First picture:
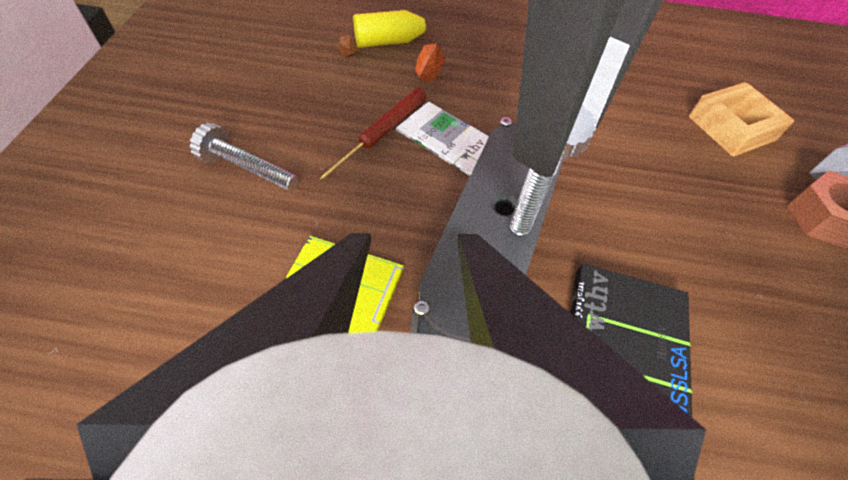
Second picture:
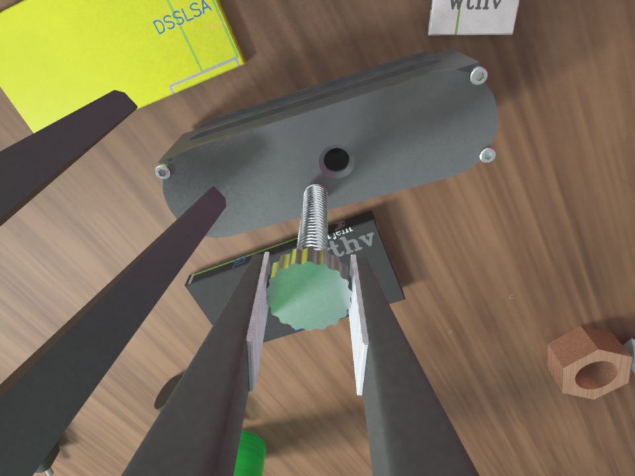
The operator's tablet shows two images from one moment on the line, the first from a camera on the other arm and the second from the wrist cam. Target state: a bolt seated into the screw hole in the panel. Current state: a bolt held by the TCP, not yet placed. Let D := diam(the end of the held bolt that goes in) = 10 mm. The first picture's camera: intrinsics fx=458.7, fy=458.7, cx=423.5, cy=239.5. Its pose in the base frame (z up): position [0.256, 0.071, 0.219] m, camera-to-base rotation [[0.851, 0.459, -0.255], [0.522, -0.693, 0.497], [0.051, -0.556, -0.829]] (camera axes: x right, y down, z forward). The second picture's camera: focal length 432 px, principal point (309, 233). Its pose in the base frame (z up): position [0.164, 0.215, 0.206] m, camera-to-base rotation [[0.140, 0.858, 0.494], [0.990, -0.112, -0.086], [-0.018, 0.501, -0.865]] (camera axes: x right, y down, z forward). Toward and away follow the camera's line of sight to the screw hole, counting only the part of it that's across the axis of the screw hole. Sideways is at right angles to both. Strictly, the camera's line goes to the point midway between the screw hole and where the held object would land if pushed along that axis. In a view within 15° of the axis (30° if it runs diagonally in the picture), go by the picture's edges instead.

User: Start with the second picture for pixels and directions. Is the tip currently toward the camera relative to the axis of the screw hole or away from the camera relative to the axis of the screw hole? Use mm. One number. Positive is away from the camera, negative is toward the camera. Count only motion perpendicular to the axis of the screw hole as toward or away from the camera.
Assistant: 13

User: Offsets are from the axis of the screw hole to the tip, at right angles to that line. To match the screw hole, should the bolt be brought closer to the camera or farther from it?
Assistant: Closer
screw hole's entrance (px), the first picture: (505, 205)
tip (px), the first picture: (520, 226)
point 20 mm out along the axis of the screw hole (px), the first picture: (514, 177)
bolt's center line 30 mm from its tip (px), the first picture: (535, 185)
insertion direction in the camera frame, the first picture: [-0.05, 0.56, 0.83]
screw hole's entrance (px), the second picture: (336, 161)
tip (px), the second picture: (315, 194)
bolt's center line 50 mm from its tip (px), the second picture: (311, 264)
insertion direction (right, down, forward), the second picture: [0.02, -0.50, 0.87]
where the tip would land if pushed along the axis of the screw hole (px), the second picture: (316, 192)
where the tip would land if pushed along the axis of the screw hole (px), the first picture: (518, 230)

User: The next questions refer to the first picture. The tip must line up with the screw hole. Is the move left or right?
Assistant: left

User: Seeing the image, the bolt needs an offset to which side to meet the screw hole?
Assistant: The left
